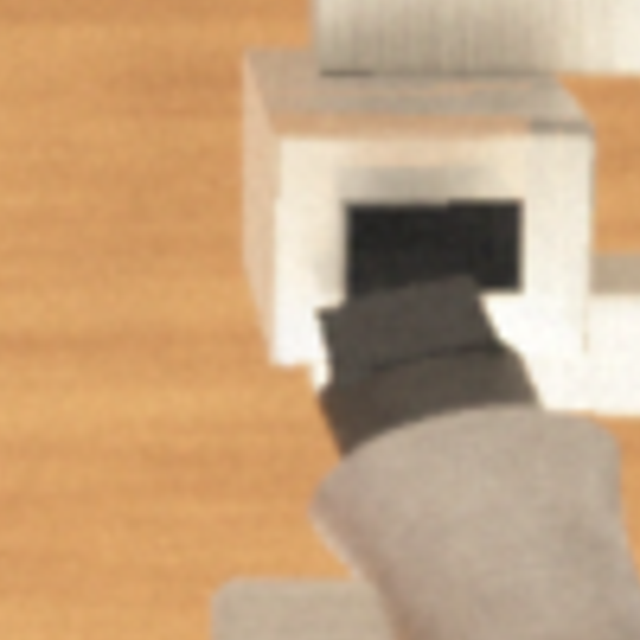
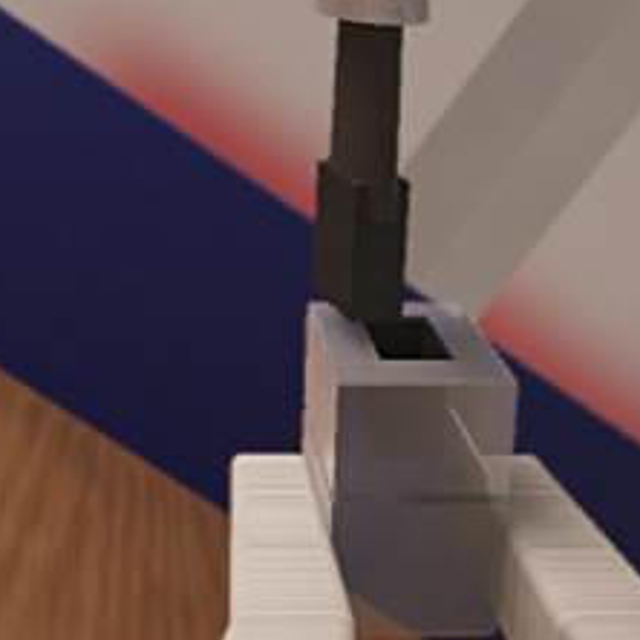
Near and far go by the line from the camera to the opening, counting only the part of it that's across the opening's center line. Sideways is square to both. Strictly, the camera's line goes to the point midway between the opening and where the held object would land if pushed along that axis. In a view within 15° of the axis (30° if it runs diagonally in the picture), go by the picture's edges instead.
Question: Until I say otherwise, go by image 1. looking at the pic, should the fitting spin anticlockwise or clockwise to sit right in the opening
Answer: clockwise

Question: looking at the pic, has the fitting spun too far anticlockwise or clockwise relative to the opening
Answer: anticlockwise

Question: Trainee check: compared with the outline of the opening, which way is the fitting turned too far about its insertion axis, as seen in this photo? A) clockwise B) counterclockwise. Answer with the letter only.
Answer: B

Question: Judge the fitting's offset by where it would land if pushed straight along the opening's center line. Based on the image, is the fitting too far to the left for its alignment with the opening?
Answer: Yes

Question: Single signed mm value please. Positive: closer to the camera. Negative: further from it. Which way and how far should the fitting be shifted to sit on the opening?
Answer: 2.7
